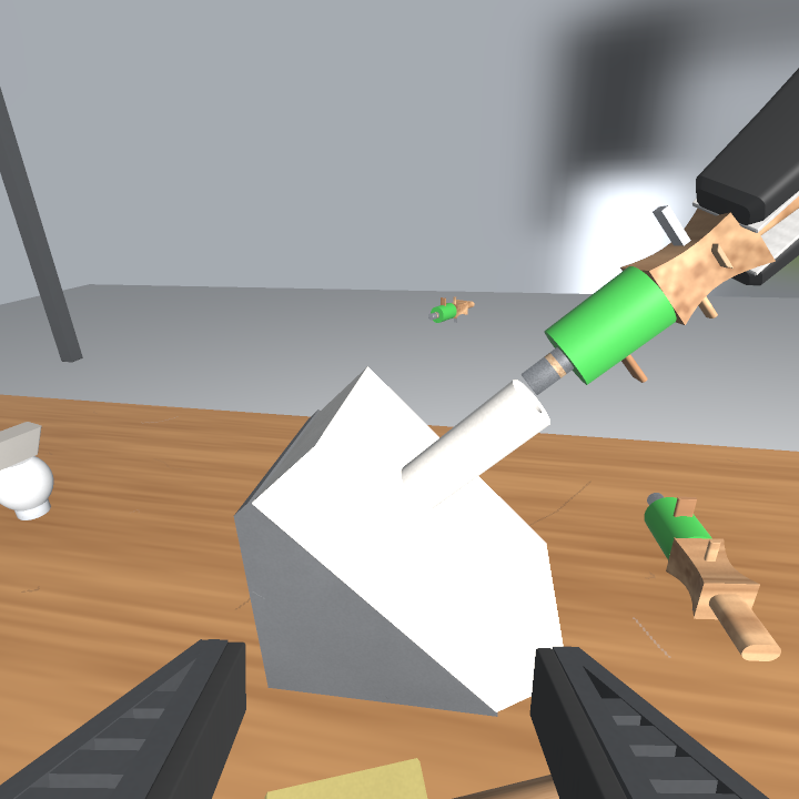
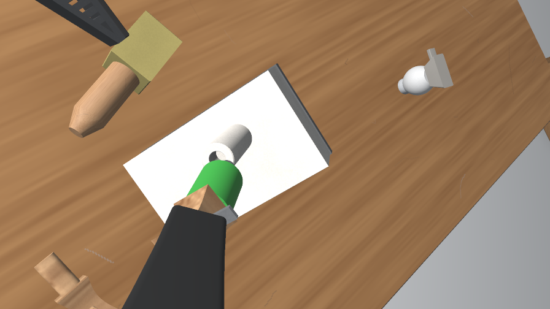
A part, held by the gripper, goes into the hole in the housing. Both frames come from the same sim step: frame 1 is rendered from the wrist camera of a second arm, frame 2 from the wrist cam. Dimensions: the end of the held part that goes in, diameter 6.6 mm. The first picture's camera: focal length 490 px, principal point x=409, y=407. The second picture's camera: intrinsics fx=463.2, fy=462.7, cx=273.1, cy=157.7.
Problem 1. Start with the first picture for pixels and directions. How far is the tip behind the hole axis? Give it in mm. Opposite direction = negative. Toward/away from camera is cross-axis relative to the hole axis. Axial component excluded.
3.5
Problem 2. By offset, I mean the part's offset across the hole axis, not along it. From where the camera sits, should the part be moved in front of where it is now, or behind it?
in front
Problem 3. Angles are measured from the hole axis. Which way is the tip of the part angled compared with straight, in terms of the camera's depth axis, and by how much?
Toward the camera, 9.7°
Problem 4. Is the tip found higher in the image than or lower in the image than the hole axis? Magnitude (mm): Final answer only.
Higher, 3.6 mm
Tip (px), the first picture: x=528, y=384
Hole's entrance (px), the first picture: x=532, y=401
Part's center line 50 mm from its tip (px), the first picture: x=713, y=248
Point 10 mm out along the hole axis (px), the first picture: x=567, y=374
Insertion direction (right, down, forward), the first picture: [-0.70, 0.60, 0.38]
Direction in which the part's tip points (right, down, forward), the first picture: [-0.77, 0.60, 0.22]
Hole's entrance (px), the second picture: x=217, y=159
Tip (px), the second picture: x=227, y=167
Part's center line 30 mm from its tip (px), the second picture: x=208, y=206
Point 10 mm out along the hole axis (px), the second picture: x=210, y=166
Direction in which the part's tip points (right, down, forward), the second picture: [0.12, -0.43, 0.89]
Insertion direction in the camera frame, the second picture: [0.14, -0.27, 0.95]
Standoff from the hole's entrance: 1.1 mm
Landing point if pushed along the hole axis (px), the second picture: x=228, y=166
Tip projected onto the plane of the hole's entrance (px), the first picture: x=525, y=387
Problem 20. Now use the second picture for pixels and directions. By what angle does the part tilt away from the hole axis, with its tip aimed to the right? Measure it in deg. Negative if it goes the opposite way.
-1.0
